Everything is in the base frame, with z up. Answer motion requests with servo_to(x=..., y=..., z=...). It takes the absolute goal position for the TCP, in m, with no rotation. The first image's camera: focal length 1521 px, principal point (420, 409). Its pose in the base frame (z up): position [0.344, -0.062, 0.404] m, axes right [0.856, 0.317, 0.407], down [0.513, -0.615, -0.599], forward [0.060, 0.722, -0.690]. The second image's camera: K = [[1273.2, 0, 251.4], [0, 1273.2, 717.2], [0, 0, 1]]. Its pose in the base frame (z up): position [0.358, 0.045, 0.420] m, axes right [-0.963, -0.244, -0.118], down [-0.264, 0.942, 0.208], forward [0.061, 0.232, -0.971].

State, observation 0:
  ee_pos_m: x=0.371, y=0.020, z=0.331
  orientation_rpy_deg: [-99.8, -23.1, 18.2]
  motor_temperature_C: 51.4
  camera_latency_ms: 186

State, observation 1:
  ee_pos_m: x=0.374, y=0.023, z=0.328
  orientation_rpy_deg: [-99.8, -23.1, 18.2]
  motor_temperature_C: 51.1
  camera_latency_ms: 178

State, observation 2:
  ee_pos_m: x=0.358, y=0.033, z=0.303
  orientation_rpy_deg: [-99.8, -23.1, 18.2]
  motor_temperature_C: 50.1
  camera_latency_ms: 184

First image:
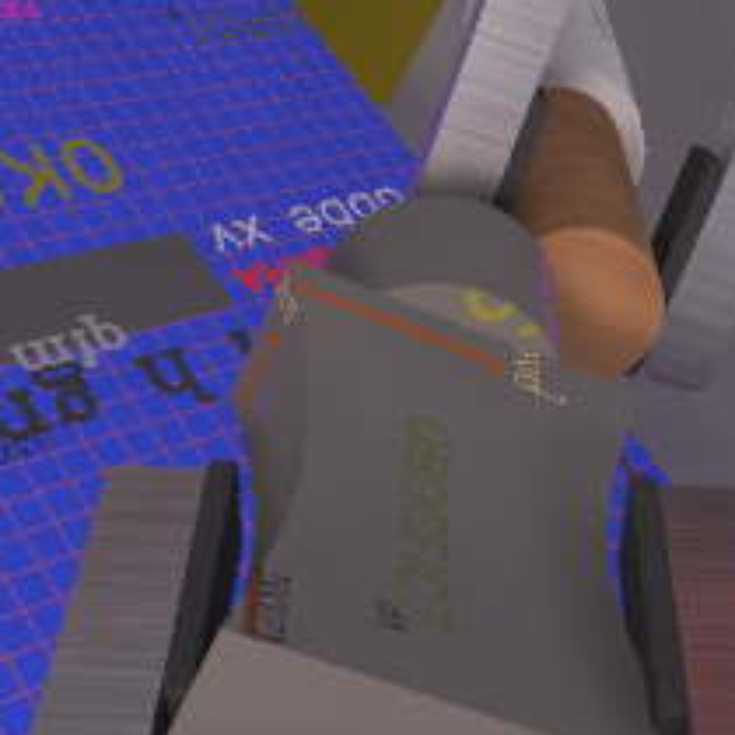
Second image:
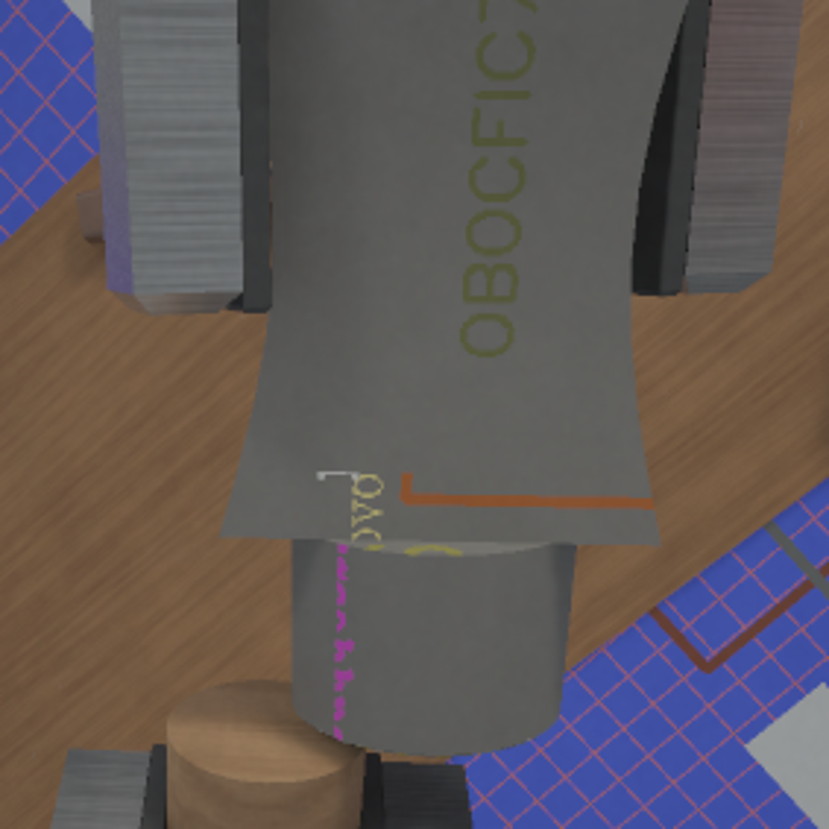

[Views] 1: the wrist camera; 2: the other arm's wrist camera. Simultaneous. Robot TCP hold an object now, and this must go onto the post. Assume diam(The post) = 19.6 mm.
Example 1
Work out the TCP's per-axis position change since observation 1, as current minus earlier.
x=-0.016, y=0.010, z=-0.025
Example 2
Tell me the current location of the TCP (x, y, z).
x=0.358, y=0.033, z=0.303
